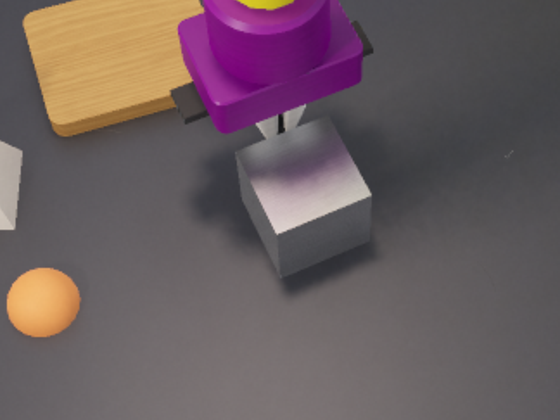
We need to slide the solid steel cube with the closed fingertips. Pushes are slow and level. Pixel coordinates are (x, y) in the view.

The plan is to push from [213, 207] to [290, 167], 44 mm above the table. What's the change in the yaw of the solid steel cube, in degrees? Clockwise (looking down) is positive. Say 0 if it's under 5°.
18
